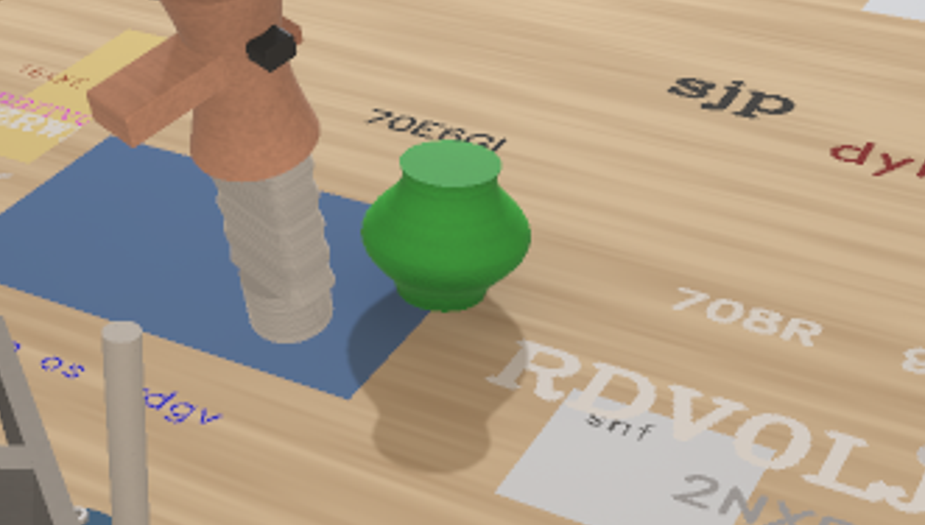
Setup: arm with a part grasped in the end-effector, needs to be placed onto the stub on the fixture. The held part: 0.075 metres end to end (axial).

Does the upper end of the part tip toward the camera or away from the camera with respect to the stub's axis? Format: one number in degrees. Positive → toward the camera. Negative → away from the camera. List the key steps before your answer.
If it were straight, the part would be seen about 57° from end-on
It's seen about 44° from end-on
Its upper end leans 57 - 44 = 13° toward the camera, so its lower end points away from the camera
So: 13
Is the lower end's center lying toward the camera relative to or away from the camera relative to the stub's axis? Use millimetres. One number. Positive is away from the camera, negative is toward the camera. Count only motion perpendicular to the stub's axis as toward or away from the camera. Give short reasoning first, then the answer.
Lower end at [291, 314], stub at [121, 331]
Gap along the axis ≈ 9.6 mm
Pushed straight on, it lands at [290, 376]
Its miss has a component of 47.7 px toward the camera
Scale that way ≈ 4.28 px/mm
Offset = 47.7 / 4.28 = 11.1 mm
So: -11.1
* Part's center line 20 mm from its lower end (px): [267, 198]
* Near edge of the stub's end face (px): [121, 342]
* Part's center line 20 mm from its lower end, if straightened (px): [293, 172]
